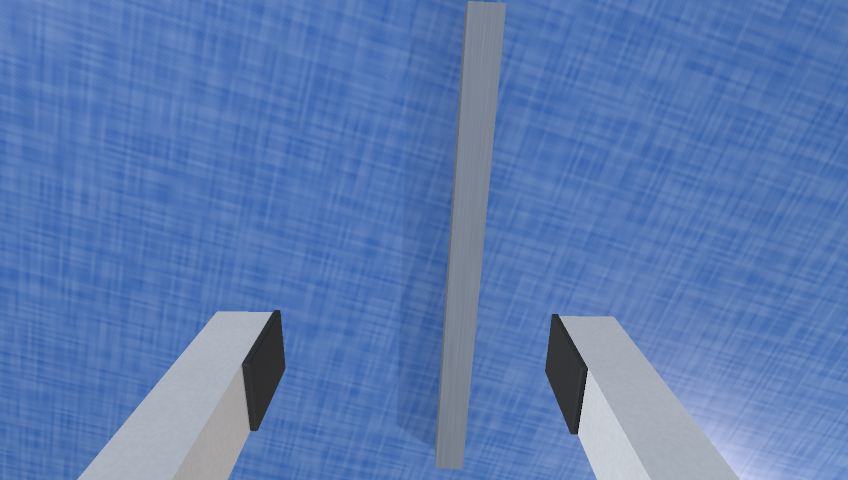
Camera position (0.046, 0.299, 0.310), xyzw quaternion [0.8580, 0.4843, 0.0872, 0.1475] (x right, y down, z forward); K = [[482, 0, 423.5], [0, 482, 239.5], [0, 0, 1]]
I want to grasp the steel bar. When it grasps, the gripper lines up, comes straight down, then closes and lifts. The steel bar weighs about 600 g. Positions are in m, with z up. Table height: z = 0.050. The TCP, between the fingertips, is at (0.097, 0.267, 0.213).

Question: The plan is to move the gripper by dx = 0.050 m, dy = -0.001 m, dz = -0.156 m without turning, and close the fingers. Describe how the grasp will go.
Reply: It's held firmly, and lifts cleanly.
